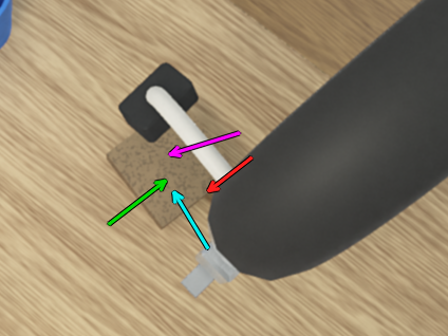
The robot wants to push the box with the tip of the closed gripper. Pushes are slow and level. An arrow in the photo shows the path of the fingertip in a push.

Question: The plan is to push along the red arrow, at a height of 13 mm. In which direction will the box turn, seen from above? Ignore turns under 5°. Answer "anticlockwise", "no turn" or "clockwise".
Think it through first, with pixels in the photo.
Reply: The push goes from (251, 158) to (208, 190).
In the photo, it goes mostly left.
The center of mass is at (170, 164).
The push's line passes below the center of mass.
Pushing left, below the center of mass, turns it clockwise.
Answer: clockwise
